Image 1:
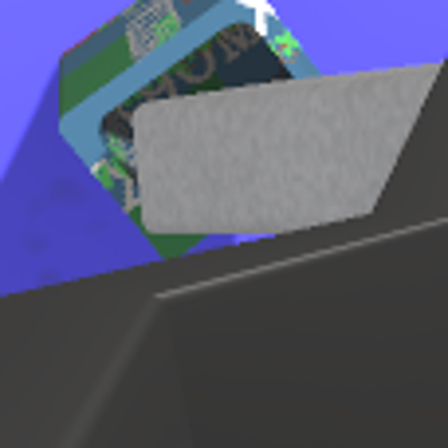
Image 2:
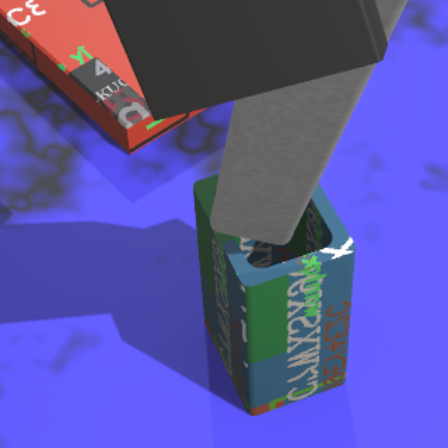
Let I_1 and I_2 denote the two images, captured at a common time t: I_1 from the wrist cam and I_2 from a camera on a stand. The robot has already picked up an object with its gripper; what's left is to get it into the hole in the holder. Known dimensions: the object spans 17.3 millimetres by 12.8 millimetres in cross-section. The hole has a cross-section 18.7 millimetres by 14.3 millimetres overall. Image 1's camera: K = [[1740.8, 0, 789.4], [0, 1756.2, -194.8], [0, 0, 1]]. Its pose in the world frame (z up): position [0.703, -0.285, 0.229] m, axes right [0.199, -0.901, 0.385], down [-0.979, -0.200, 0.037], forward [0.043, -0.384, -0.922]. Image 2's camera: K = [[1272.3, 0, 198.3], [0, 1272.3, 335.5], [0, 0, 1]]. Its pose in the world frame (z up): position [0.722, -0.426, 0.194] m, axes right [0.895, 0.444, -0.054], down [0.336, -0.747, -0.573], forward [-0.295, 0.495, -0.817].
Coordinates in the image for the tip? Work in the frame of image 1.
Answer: (218, 155)

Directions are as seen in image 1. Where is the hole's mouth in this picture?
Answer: (209, 122)

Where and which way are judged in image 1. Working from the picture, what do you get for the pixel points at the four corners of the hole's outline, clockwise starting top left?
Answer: (88, 126), (244, 12), (325, 117), (174, 232)

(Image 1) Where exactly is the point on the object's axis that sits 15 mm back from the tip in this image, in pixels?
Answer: (296, 150)

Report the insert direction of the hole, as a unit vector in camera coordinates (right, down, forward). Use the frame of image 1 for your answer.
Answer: [-0.38, -0.04, 0.92]

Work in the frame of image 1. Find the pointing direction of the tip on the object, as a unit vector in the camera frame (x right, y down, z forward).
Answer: [-0.72, 0.17, 0.68]

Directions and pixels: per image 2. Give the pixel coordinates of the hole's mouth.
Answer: (272, 215)

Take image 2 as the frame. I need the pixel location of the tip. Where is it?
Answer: (259, 185)

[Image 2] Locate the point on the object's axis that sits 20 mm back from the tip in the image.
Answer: (272, 146)

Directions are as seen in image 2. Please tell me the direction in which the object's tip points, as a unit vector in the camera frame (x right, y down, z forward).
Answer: [-0.04, 0.16, 0.99]

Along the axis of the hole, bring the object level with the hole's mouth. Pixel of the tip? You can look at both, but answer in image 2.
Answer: (259, 215)

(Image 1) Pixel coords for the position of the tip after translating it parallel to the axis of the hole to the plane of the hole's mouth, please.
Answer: (213, 140)

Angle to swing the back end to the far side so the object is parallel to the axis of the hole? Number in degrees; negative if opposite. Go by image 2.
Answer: 26

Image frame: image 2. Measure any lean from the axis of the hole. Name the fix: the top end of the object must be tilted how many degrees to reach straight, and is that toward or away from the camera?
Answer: 26 degrees away from the camera

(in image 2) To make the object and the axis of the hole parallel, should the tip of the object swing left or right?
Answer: Right

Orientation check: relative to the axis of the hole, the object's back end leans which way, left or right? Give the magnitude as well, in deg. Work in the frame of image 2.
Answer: 6° right

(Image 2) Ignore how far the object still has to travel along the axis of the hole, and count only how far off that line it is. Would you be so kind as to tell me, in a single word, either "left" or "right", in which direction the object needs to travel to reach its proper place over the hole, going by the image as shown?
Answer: right

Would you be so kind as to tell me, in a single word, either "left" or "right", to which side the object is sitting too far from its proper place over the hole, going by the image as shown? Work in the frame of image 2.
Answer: left

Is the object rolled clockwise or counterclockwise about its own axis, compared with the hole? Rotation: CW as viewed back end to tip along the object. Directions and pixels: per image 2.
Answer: Clockwise

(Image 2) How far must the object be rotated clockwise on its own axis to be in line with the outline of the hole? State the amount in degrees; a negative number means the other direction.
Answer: -32
